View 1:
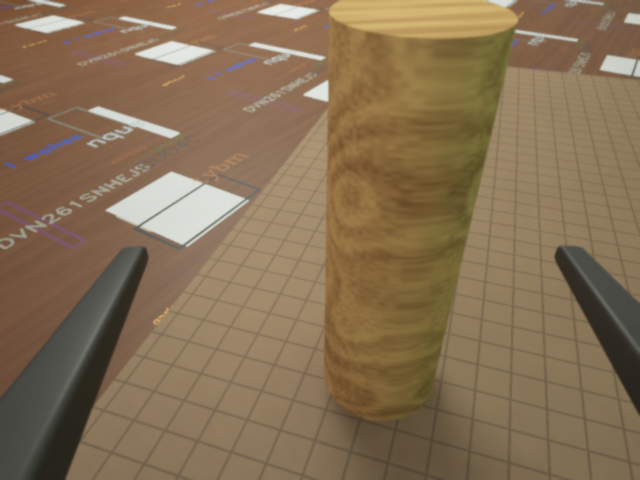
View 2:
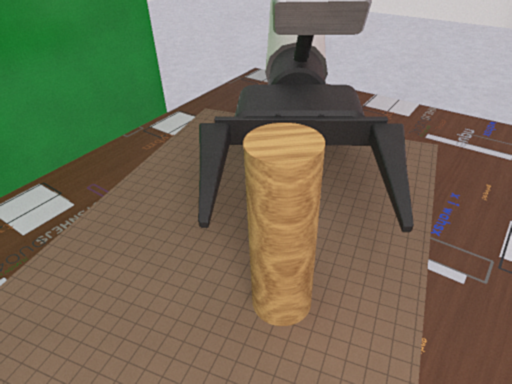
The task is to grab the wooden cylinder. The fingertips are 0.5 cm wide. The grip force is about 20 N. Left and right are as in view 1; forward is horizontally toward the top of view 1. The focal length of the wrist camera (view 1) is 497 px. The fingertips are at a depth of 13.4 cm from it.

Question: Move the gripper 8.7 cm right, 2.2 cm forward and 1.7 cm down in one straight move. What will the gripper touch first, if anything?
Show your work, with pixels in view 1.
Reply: Path of the gripper's tip: (352, 252) to (613, 250)
Height above the table: 5.9 cm to 4.2 cm
After 5.1 cm, a finger hits the wooden cylinder at (326, 258).
Answer: The wooden cylinder

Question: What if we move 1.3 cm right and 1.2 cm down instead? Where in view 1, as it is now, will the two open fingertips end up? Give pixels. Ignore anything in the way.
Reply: (202, 286) and (588, 285)

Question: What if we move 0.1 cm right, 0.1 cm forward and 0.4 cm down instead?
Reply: (156, 260) and (553, 259)

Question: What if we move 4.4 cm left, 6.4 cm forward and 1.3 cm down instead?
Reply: (86, 173) and (371, 173)

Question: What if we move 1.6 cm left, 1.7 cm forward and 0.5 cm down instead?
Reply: (111, 230) and (476, 229)

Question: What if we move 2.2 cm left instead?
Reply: (65, 252) and (474, 251)
